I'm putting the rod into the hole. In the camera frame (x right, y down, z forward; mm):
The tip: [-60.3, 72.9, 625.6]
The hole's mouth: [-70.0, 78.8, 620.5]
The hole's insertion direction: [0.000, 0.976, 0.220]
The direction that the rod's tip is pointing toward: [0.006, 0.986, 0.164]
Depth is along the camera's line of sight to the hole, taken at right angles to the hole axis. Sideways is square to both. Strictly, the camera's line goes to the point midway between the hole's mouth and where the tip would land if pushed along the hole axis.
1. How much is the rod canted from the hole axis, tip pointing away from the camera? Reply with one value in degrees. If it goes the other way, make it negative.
-3.3
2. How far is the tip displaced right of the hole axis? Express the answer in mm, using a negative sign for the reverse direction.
10
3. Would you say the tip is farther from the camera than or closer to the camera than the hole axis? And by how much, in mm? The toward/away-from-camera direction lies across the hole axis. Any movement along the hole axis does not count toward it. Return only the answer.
5 mm farther
